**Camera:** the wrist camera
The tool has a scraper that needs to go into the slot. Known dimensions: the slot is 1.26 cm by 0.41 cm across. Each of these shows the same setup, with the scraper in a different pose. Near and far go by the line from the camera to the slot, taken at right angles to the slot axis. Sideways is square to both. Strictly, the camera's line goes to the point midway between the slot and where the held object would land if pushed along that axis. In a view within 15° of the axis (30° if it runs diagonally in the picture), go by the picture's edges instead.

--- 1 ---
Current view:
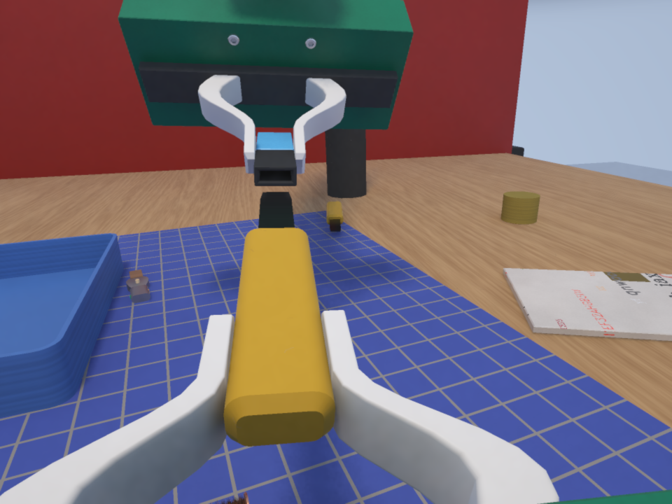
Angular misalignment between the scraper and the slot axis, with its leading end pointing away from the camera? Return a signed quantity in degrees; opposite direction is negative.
0
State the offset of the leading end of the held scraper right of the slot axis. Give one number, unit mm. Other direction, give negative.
0
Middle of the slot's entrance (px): (275, 176)
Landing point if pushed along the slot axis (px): (275, 176)
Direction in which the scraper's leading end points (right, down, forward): [-0.13, -0.47, 0.87]
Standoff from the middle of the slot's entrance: 18 mm

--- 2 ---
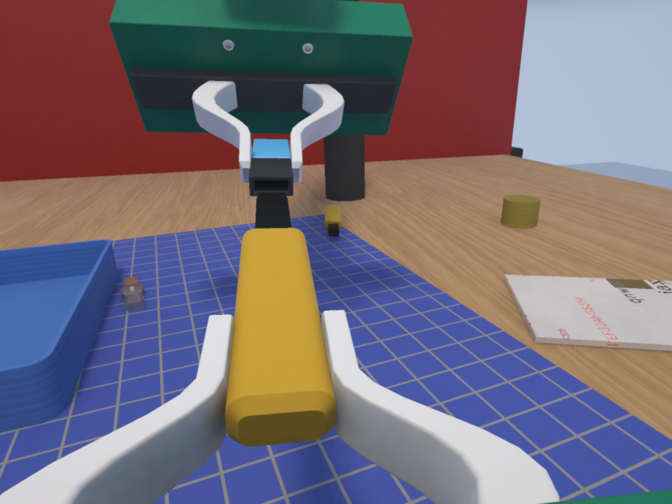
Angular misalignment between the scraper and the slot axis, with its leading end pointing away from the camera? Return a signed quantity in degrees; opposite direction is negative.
0
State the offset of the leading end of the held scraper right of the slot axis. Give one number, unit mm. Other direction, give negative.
0
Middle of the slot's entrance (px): (271, 186)
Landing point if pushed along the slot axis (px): (271, 182)
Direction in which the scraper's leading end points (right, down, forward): [-0.14, -0.47, 0.87]
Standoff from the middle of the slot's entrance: 12 mm

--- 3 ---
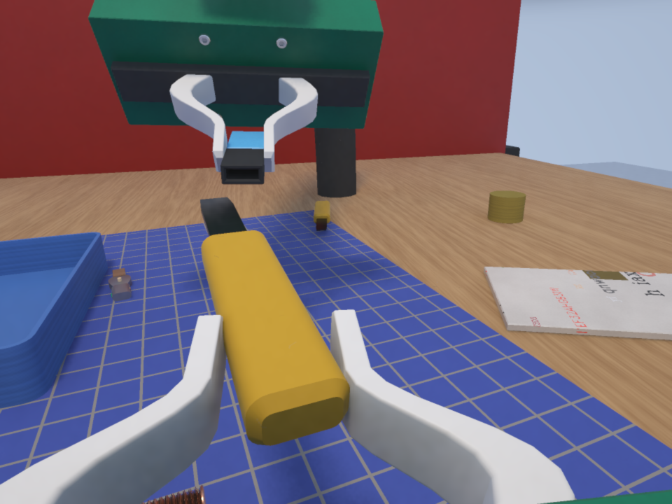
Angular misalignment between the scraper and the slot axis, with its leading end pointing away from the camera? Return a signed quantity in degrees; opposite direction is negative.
+5
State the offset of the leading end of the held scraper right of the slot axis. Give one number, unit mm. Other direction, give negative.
-8
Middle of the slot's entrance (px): (242, 174)
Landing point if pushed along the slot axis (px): (221, 176)
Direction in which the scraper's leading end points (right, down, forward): [-0.37, -0.44, 0.82]
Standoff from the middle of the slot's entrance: 24 mm

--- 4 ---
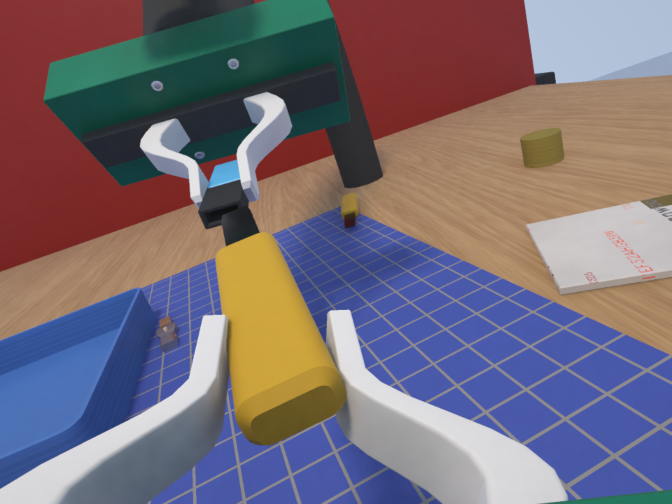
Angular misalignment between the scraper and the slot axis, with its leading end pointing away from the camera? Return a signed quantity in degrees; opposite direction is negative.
+7
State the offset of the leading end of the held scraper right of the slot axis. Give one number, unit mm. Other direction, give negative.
+4
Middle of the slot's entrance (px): (222, 214)
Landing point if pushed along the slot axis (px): (236, 201)
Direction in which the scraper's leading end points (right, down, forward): [-0.29, -0.39, 0.87]
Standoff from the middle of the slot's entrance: 10 mm

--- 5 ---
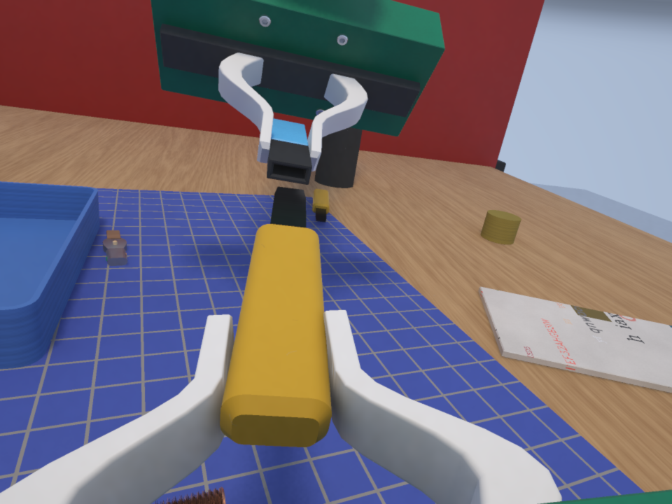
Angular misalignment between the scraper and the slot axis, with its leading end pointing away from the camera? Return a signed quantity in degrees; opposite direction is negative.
+3
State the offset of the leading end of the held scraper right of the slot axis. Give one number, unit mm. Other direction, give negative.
0
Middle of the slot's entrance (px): (289, 172)
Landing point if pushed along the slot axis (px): (289, 172)
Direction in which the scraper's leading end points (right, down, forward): [-0.07, -0.49, 0.87]
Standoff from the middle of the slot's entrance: 16 mm

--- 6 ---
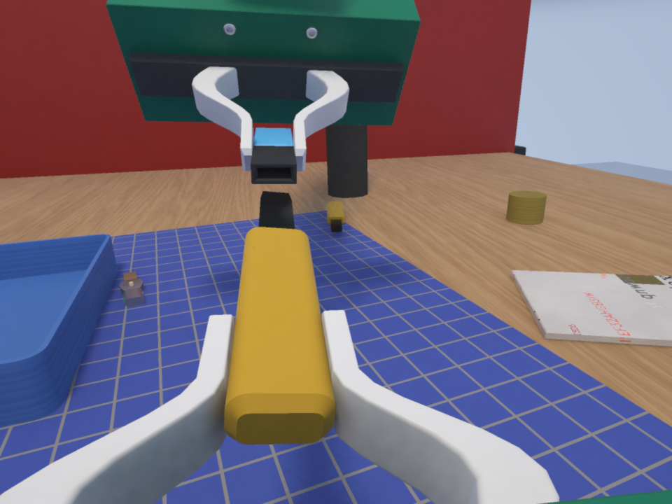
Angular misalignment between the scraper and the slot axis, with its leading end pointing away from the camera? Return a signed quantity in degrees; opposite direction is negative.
0
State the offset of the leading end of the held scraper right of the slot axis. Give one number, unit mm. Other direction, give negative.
+1
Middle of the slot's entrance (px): (274, 174)
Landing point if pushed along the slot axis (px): (275, 185)
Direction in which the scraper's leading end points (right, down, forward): [-0.13, -0.47, 0.87]
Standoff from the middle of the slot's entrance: 8 mm

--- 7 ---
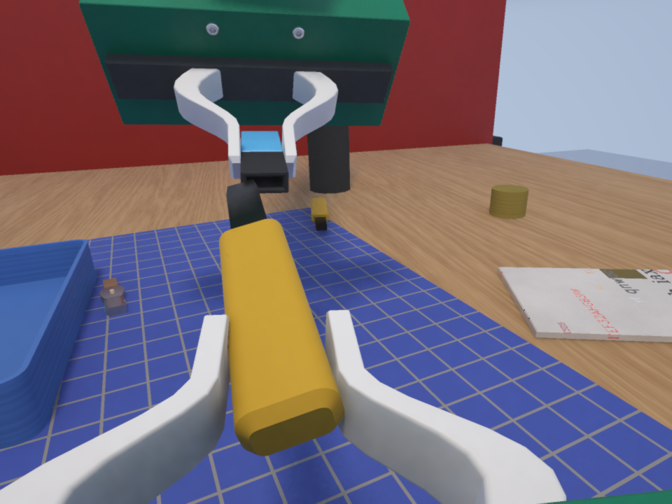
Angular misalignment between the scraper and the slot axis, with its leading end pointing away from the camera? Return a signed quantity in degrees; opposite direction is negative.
-2
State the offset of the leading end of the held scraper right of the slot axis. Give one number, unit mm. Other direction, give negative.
-8
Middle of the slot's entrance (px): (265, 182)
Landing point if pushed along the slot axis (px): (240, 182)
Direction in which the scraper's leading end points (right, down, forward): [-0.26, -0.51, 0.82]
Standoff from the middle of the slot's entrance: 1 mm

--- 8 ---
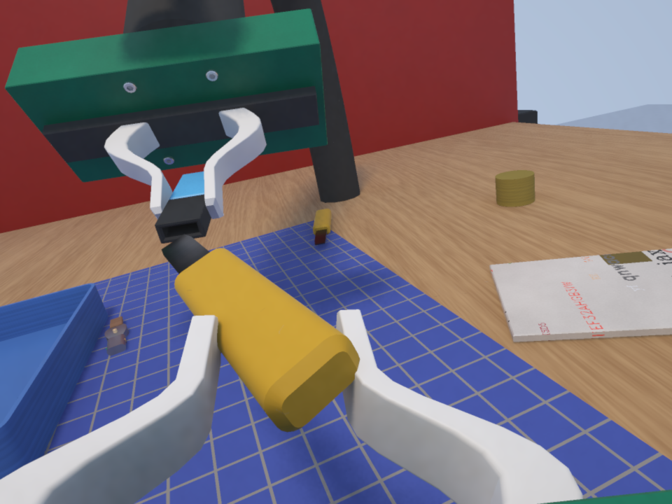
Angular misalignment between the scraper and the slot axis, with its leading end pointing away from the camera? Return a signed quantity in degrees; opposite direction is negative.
+22
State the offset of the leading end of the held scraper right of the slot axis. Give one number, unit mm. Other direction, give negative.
-1
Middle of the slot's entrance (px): (180, 231)
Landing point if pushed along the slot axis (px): (179, 230)
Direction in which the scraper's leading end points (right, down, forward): [-0.53, -0.24, 0.81]
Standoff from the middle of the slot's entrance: 10 mm
